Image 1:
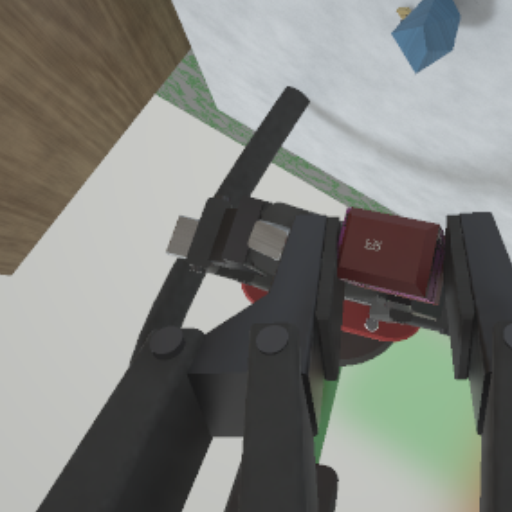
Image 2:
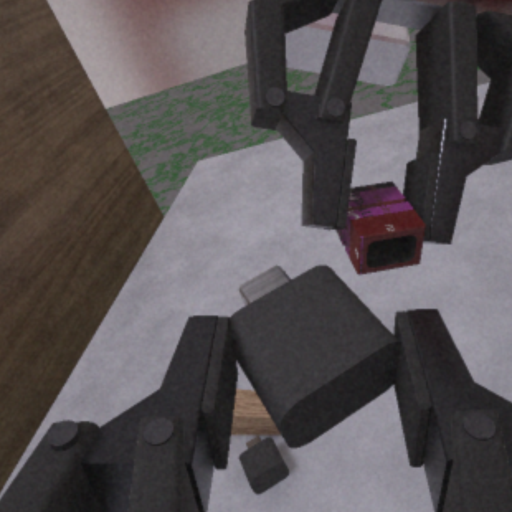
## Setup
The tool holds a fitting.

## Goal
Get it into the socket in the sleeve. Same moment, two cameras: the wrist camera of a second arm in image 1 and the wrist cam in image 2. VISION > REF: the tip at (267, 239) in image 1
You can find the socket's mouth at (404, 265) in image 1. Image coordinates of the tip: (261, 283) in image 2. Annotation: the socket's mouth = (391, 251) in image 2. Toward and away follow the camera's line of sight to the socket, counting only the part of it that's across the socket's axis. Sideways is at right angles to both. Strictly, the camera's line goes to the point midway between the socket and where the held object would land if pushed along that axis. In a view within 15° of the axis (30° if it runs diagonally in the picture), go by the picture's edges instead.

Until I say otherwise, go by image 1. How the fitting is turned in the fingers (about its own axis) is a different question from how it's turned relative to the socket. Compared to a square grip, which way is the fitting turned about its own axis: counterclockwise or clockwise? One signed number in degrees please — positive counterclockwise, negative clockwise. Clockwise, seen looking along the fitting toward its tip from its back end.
7

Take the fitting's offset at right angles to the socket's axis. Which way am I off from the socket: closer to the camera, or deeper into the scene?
Deeper into the scene.

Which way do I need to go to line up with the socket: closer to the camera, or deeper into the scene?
Closer to the camera.

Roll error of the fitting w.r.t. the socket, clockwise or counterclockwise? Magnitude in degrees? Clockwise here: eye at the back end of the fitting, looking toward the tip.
counterclockwise, 9°

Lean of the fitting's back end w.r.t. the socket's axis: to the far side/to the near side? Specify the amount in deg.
near side, 17°

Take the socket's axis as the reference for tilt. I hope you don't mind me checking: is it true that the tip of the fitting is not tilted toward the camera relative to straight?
Yes
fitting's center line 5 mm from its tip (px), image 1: (280, 242)
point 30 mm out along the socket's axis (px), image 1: (423, 279)
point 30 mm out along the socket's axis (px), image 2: (446, 340)
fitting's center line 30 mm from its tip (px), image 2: (333, 379)
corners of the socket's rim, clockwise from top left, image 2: (367, 242), (417, 233), (414, 260), (366, 269)
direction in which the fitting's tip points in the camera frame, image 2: [-0.50, -0.55, 0.67]
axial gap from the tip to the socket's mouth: 3.9 mm
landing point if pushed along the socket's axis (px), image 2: (258, 273)
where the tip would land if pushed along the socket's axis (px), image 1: (260, 236)
